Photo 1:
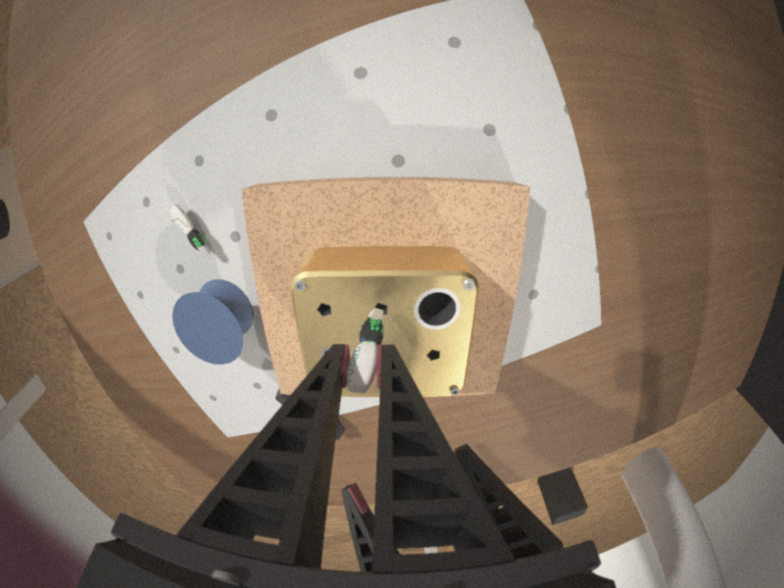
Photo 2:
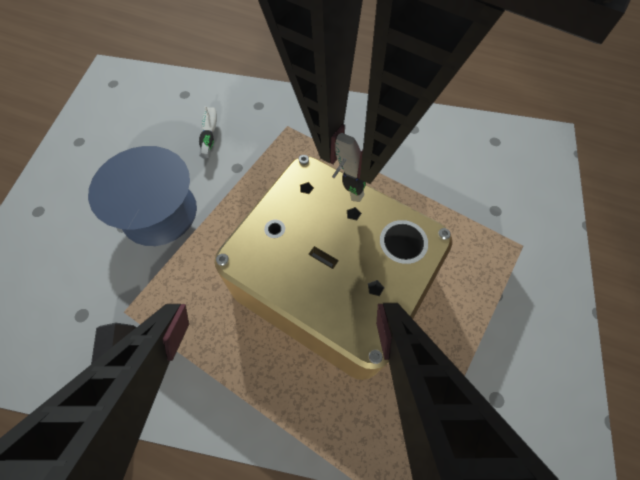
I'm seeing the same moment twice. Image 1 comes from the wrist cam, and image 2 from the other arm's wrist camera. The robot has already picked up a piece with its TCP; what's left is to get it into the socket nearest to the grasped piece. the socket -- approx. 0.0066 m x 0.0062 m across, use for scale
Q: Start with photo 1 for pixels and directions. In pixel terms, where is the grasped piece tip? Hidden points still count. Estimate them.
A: (377, 313)
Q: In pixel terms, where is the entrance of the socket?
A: (380, 309)
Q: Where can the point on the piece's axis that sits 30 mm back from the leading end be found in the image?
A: (362, 368)
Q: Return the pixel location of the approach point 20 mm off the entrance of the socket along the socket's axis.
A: (379, 334)
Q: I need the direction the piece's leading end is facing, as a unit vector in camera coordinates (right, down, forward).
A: [0.13, -0.56, 0.82]
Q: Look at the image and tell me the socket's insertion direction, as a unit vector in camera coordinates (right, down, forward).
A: [0.00, -0.43, 0.90]
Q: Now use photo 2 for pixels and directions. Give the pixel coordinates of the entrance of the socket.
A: (353, 213)
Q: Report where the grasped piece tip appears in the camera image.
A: (357, 196)
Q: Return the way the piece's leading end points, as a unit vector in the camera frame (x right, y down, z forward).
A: [0.19, 0.38, 0.91]
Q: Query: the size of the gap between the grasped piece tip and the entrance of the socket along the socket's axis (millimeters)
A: 9.0 mm
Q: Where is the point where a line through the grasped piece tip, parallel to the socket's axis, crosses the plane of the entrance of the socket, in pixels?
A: (355, 207)
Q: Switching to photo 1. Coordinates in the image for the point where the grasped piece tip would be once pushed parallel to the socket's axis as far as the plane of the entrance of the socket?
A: (378, 303)
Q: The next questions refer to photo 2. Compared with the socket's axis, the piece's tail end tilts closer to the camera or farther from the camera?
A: closer
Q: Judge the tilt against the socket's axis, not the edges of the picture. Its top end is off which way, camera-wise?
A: Toward the camera.
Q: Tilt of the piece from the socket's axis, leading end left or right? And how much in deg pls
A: right, 10°
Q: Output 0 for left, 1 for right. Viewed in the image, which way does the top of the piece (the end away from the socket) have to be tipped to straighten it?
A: 1
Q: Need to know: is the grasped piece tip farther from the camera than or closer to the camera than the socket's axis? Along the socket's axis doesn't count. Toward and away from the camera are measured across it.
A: farther
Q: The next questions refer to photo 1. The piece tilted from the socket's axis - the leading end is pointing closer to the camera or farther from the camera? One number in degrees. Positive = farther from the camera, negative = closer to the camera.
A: -9
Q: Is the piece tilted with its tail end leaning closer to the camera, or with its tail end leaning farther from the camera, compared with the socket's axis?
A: farther
